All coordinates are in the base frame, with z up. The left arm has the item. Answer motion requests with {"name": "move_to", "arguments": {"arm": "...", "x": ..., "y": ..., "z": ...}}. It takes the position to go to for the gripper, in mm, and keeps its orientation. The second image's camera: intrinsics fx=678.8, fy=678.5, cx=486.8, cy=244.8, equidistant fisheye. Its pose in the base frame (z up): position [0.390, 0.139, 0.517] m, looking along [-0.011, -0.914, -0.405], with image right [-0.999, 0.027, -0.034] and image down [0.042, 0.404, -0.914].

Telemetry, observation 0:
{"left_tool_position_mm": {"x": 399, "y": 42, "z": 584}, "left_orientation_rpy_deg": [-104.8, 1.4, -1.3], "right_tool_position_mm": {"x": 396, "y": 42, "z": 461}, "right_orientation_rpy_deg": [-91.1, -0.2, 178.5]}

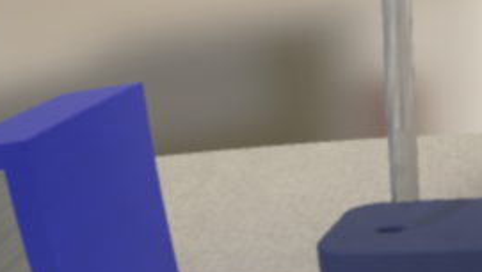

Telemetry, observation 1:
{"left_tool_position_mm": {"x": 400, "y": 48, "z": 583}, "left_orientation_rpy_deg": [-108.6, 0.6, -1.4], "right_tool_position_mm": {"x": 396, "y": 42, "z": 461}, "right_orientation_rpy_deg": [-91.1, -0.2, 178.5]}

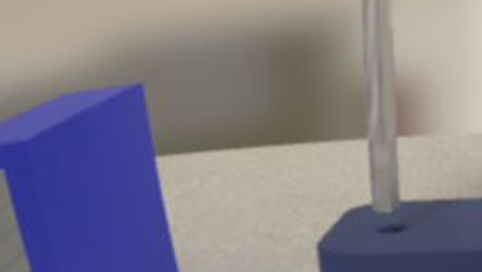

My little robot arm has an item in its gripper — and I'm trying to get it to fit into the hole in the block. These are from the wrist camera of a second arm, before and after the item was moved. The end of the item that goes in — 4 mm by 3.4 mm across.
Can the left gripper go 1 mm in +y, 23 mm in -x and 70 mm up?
{"name": "move_to", "arguments": {"arm": "left", "x": 377, "y": 49, "z": 653}}
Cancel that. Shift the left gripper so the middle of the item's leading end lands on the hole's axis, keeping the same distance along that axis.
{"name": "move_to", "arguments": {"arm": "left", "x": 400, "y": 46, "z": 583}}
